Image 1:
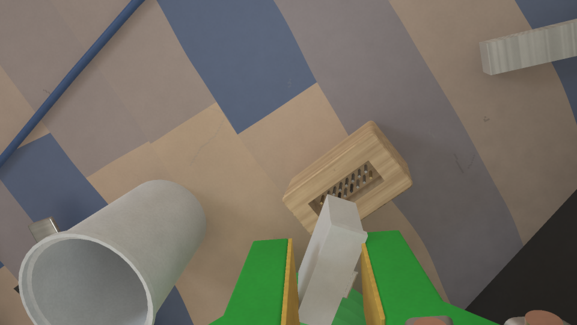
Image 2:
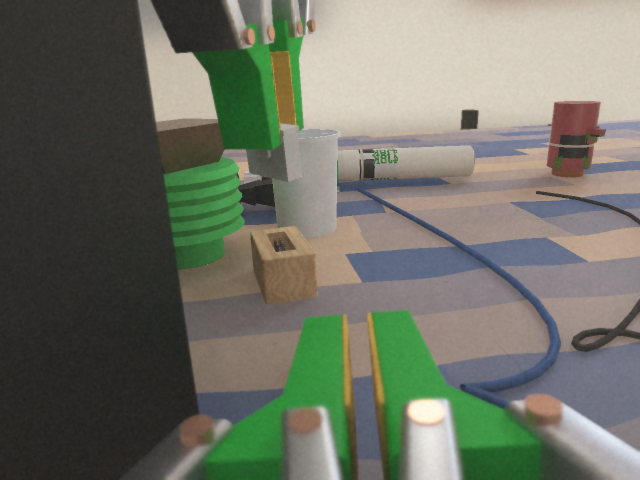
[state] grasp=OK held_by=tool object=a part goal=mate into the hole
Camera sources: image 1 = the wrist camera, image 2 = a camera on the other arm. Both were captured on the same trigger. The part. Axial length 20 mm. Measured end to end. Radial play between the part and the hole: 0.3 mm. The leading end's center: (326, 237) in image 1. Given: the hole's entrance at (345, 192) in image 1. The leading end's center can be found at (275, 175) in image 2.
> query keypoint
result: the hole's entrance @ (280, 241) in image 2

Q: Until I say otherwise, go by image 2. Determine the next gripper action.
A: Swing the part's tail end 3° right and 6° away from the camera, pivoting on its leading end. Roll it 32° clockwise, as seen from its tail end. Shift the part 4.5 mm toward the camera. Then guide it straight in.
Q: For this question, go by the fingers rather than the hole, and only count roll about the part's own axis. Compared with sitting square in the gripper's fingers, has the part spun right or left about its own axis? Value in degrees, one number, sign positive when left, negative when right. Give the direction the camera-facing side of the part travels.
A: 24
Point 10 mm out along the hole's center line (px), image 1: (344, 204)
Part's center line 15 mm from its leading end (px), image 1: (328, 267)
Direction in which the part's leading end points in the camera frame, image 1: [0.04, -0.29, 0.96]
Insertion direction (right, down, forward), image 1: [0.16, -0.29, 0.94]
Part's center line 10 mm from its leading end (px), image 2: (272, 151)
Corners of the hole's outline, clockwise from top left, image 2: (266, 233), (284, 231), (296, 249), (275, 252)
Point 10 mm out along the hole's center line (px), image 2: (278, 217)
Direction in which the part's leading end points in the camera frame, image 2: [0.08, 0.90, 0.43]
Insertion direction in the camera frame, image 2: [0.04, 0.94, 0.33]
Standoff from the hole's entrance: 26.5 mm
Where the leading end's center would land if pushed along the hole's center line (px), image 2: (279, 237)
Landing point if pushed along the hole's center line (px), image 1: (333, 199)
